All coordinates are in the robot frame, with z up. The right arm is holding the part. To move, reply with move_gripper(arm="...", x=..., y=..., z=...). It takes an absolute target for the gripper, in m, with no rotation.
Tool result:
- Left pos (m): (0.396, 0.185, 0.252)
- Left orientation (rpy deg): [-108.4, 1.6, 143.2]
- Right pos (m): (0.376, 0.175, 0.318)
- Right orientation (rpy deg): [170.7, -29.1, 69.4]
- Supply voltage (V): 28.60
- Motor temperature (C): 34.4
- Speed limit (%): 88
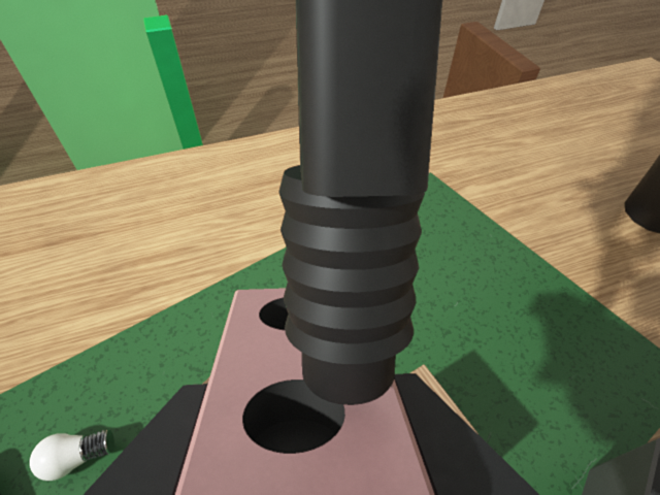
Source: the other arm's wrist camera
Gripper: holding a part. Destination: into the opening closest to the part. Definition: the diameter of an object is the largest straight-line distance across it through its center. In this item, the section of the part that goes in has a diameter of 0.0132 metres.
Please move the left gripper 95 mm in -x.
move_gripper(arm="left", x=0.301, y=0.185, z=0.252)
